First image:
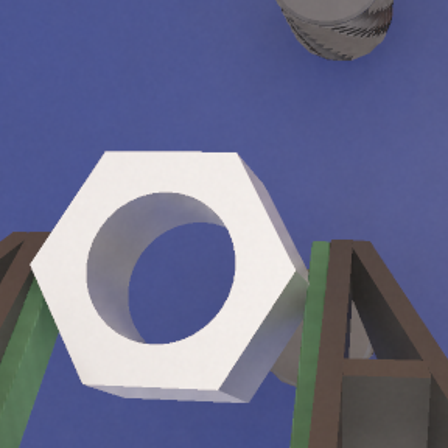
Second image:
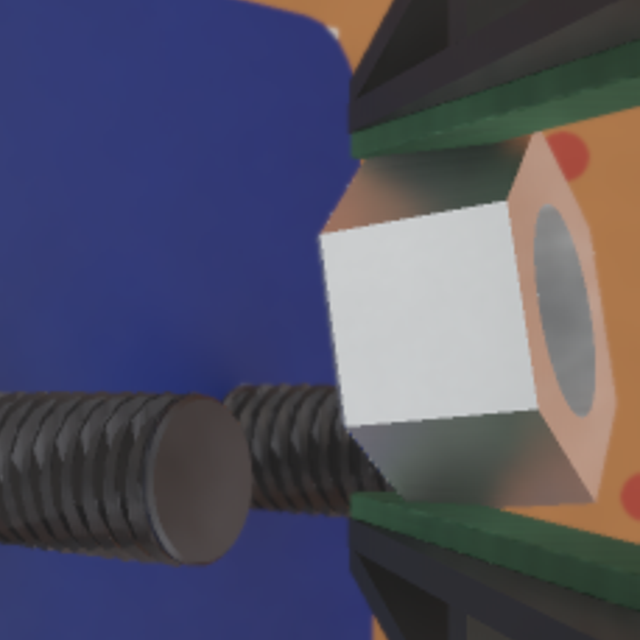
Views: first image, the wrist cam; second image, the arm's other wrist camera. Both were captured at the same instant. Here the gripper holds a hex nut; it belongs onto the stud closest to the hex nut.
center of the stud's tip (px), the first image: [313, 329]
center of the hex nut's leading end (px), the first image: [195, 291]
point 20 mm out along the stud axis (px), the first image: [291, 338]
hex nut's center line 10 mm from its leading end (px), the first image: [160, 267]
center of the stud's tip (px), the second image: [204, 480]
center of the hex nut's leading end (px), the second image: [384, 334]
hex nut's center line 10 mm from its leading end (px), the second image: [562, 310]
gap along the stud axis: 11 mm
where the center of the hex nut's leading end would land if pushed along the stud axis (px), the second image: [231, 338]
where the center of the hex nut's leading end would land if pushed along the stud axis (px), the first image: [216, 290]
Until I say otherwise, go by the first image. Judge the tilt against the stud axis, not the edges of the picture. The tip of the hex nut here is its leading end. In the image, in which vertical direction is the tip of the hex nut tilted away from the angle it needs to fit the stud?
Down
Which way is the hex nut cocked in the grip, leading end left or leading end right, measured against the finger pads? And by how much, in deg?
8 deg right
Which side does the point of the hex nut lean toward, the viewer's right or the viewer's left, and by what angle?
The viewer's right, 6°
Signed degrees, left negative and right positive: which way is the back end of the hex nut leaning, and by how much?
-6°
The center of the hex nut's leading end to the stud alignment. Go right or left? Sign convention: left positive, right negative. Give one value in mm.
-9
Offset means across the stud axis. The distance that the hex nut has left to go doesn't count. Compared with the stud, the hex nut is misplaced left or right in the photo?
Left
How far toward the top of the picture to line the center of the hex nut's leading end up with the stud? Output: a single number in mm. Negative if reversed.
-4
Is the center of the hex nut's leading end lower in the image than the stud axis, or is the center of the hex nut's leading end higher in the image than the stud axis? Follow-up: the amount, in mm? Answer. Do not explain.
4 mm higher
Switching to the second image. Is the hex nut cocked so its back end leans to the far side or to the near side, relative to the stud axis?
far side
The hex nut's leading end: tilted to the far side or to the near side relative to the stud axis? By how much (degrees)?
11 deg to the near side
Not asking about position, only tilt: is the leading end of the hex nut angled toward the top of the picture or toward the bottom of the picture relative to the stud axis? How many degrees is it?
7 deg down
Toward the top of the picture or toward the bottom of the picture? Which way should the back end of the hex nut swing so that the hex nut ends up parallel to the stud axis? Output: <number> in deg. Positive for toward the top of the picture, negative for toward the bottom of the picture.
-7
